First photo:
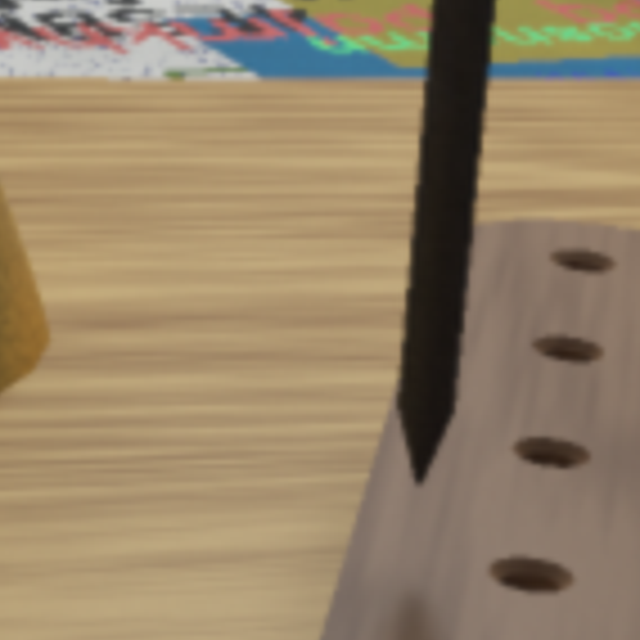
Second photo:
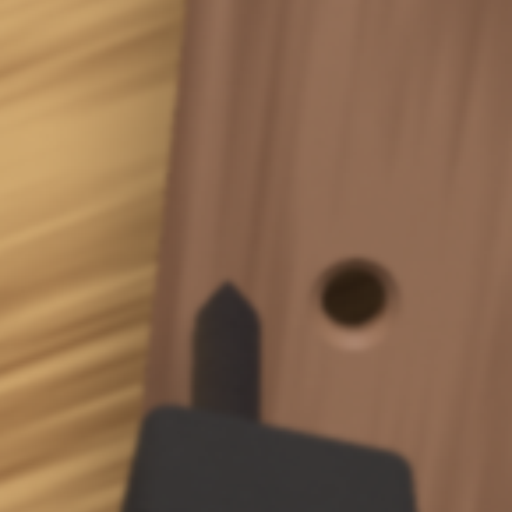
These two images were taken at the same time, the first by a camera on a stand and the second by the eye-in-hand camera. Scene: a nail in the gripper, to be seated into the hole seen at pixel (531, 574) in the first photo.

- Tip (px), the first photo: (418, 482)
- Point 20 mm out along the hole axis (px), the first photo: (560, 351)
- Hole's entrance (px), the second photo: (354, 304)
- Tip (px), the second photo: (227, 284)
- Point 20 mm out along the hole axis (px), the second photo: (374, 374)
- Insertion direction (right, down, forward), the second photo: [-0.03, -0.40, 0.92]
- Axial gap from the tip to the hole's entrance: 6.2 mm
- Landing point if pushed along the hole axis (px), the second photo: (226, 265)
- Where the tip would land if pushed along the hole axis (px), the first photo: (411, 549)

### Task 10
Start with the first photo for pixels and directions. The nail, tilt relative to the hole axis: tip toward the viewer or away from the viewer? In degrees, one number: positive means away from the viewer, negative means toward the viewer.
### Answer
10.0

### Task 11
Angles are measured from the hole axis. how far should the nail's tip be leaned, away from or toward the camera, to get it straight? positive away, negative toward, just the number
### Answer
-10.0°

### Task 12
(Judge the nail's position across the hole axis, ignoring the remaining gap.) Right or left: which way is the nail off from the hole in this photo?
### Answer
It's off to the left.

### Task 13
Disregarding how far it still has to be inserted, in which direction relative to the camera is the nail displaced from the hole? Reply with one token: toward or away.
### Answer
away

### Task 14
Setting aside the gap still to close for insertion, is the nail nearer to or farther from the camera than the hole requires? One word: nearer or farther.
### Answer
farther

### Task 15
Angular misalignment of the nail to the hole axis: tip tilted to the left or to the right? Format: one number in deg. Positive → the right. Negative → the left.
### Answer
0.6
